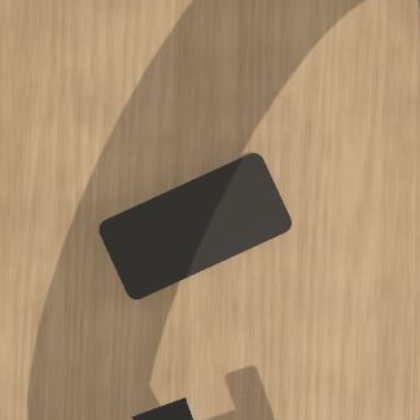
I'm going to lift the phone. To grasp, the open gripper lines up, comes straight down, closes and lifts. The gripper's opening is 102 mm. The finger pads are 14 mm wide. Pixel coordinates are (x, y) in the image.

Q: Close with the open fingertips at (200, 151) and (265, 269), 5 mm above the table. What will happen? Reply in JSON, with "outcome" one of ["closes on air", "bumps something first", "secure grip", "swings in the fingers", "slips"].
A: {"outcome": "secure grip"}
